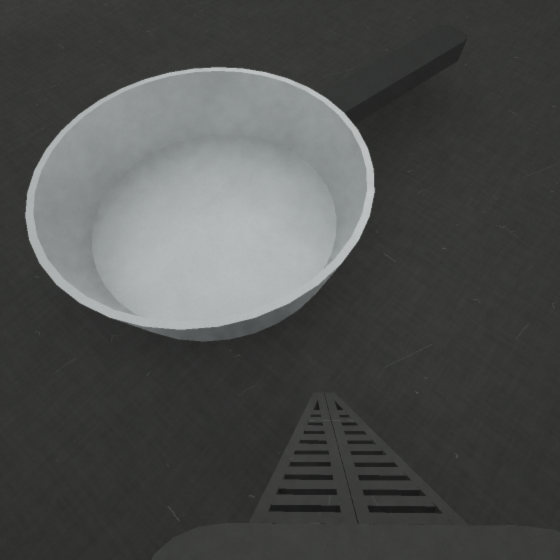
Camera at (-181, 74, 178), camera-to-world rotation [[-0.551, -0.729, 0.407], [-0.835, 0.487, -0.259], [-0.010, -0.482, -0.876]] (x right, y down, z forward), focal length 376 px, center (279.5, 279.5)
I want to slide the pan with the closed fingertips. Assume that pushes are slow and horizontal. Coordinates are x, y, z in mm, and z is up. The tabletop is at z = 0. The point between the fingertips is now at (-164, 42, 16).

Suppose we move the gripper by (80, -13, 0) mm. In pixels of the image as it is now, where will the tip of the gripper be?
(250, 251)

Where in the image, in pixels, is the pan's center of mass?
(224, 200)

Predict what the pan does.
It slides along with almost no turn.
